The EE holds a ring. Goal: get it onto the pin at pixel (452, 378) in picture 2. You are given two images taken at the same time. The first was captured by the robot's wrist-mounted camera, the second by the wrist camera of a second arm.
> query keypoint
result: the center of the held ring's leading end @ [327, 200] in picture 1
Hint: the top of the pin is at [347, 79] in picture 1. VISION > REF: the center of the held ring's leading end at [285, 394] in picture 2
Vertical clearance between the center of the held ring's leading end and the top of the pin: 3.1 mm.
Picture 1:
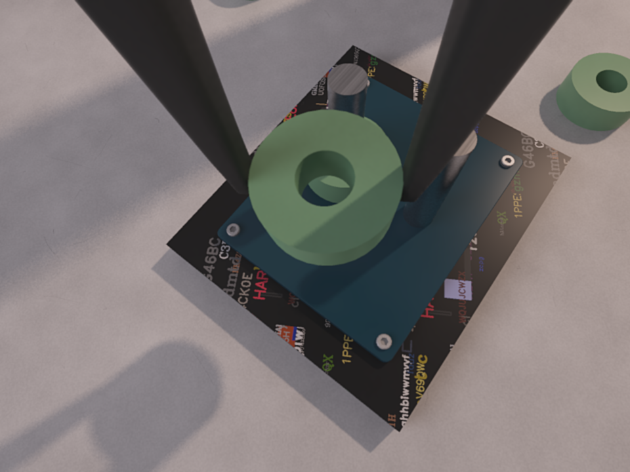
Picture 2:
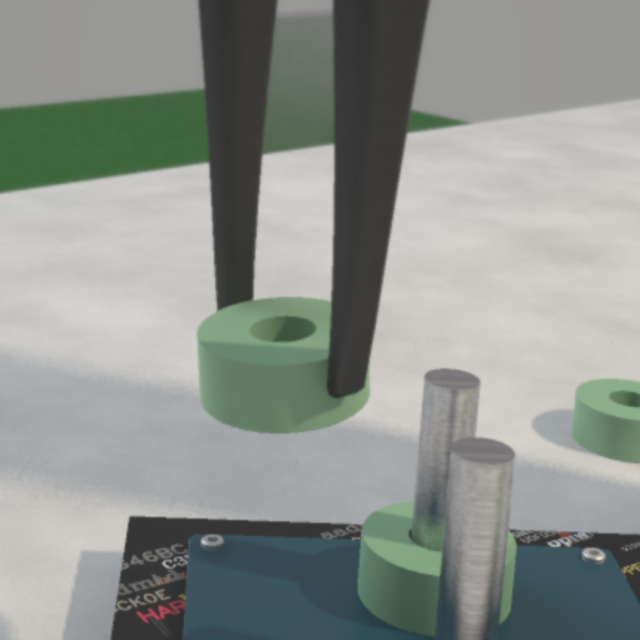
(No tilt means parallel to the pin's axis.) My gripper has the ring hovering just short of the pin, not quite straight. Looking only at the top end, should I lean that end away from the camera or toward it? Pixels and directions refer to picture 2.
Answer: Away from the camera.
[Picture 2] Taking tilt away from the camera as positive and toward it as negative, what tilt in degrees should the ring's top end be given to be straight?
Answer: +3.9°
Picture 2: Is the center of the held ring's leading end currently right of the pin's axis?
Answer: no
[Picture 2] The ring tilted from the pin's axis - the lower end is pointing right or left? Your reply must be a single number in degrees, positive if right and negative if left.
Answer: 5.2
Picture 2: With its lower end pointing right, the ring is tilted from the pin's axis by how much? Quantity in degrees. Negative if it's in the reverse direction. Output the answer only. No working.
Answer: 5.2
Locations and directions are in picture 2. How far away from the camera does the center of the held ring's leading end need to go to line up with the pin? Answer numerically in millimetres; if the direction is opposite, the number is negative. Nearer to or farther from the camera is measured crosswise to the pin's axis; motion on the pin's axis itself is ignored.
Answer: 25
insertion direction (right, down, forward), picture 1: [0.05, 0.37, 0.93]
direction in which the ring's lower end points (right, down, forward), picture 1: [0.07, 0.26, 0.96]
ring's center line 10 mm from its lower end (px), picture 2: [283, 347]
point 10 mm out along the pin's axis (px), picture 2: [456, 334]
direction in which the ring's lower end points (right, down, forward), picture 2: [0.03, 0.98, 0.21]
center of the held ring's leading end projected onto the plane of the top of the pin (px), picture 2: [284, 409]
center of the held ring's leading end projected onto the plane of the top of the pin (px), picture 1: [327, 205]
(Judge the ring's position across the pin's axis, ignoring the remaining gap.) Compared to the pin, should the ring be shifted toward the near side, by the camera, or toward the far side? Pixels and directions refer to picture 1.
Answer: Toward the far side, 42 mm.
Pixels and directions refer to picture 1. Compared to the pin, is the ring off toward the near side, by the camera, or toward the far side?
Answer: Toward the near side, 42 mm.
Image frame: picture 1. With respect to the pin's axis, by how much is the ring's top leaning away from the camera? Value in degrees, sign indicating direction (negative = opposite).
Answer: -6.4
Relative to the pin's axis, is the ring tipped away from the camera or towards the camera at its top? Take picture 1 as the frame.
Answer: towards
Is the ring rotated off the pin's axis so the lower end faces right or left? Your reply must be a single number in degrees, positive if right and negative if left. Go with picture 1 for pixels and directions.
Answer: 0.8
